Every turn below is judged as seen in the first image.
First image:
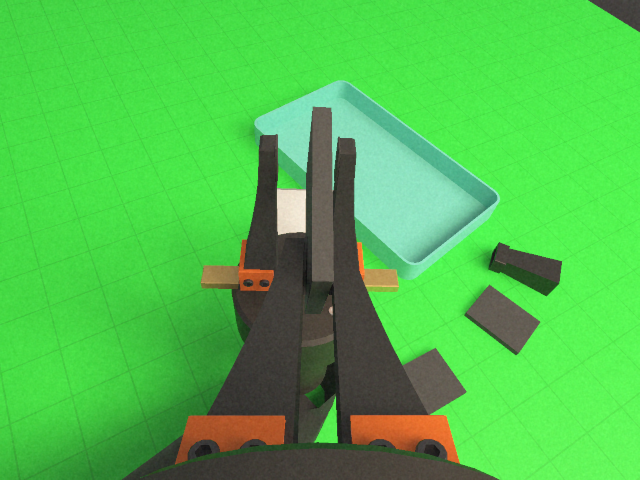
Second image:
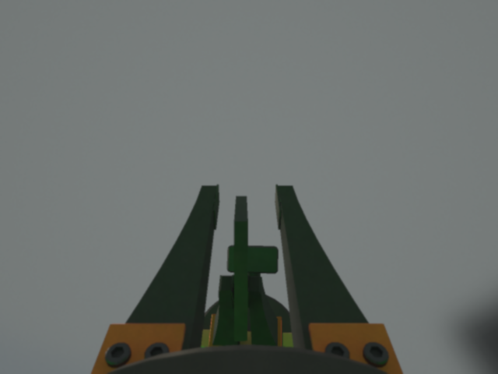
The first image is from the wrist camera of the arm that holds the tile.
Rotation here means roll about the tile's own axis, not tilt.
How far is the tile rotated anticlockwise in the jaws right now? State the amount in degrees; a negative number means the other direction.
-4
